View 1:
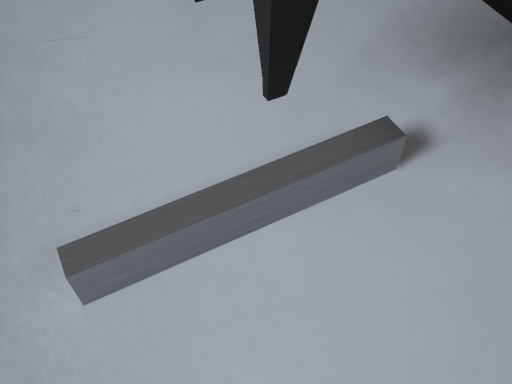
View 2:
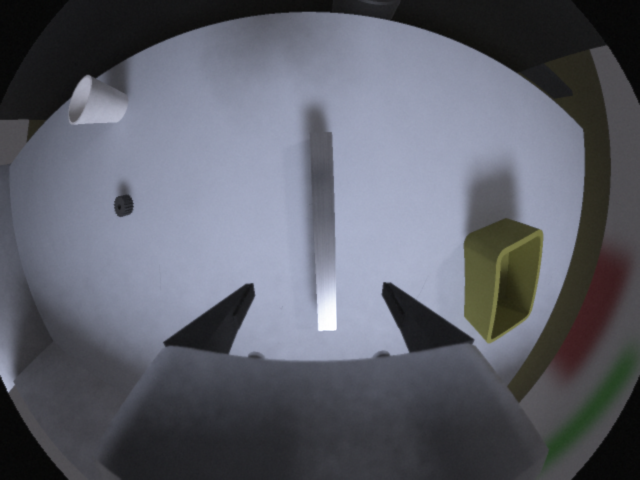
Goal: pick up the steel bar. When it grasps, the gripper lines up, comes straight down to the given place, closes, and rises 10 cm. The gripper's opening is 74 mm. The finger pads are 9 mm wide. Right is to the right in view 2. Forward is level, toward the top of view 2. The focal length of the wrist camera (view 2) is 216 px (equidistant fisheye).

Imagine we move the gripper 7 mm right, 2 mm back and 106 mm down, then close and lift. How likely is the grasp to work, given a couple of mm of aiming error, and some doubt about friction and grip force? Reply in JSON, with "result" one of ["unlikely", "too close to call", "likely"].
{"result": "likely"}

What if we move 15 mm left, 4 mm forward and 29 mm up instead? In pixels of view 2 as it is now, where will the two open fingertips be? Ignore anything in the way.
(209, 310) and (367, 313)

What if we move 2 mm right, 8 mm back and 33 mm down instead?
(269, 277) and (370, 276)
